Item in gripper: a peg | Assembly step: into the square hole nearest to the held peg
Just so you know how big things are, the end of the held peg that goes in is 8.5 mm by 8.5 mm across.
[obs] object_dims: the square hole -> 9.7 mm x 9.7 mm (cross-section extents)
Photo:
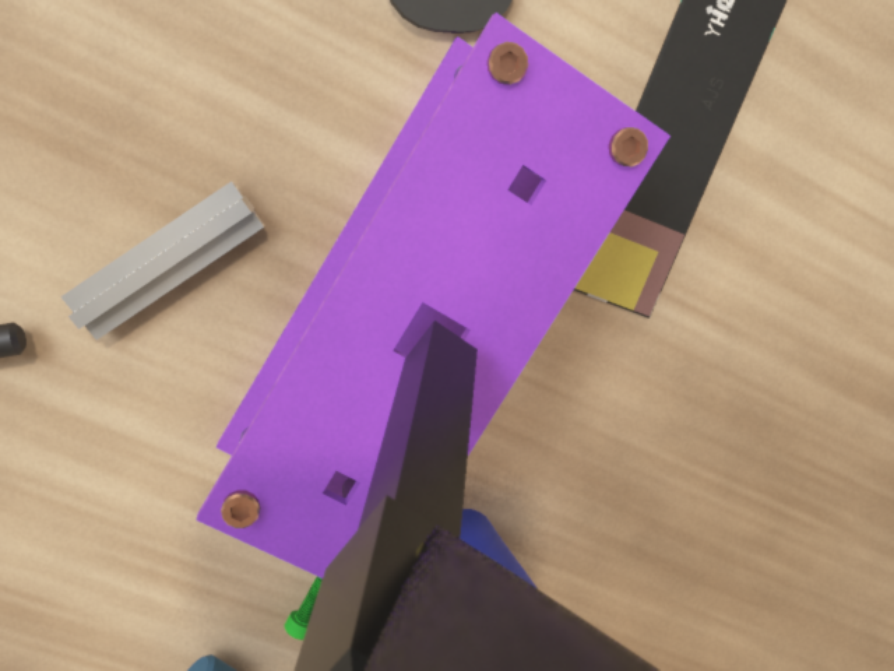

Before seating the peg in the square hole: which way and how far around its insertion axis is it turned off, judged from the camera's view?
clockwise 3°
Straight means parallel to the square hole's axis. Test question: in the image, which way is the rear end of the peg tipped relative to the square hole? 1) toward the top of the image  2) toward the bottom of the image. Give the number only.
2
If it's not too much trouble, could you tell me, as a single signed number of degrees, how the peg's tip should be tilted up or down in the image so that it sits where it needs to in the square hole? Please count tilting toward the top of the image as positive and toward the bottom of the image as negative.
-10°
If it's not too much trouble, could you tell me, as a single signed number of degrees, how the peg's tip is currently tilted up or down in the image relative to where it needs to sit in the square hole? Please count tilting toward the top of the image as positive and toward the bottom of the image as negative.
+10°
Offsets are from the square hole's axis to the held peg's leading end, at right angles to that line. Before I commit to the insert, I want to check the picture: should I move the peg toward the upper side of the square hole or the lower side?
Move it toward the upper side in the picture.
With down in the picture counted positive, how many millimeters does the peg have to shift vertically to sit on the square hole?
-1 mm
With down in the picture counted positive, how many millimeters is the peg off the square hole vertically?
1 mm
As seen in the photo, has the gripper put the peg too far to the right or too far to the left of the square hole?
It has put it too far to the right.
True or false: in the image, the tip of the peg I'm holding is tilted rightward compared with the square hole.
True
